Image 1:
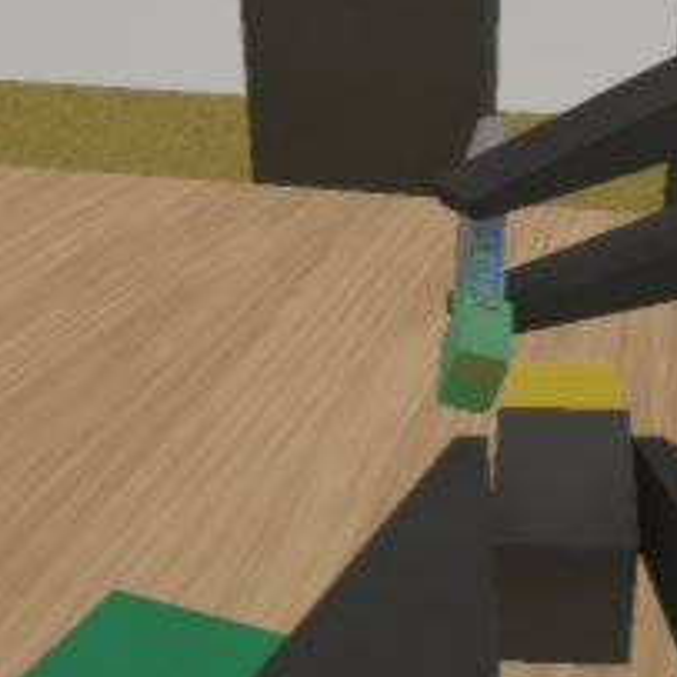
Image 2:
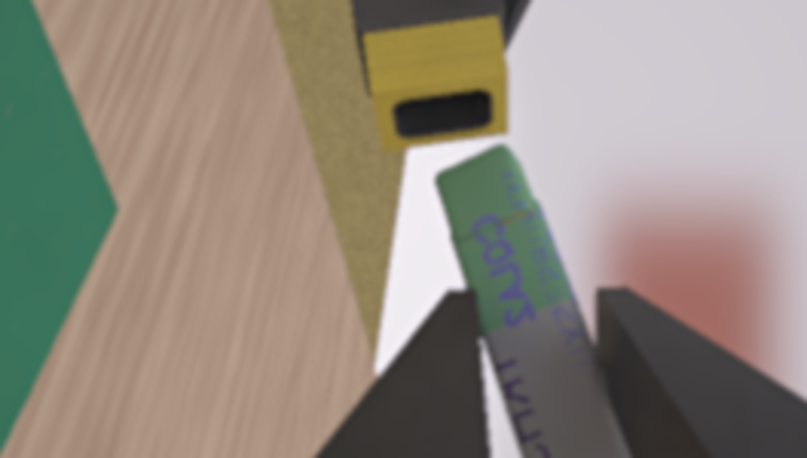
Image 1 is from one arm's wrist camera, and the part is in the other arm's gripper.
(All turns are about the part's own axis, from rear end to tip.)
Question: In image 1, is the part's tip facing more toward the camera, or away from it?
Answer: toward
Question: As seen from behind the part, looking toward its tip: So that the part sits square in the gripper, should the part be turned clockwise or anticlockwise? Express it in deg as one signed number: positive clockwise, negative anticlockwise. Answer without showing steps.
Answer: +21
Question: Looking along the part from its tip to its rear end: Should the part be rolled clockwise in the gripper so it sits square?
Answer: no
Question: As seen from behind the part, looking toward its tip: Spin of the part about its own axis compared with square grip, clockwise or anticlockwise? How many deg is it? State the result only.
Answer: anticlockwise, 21 deg
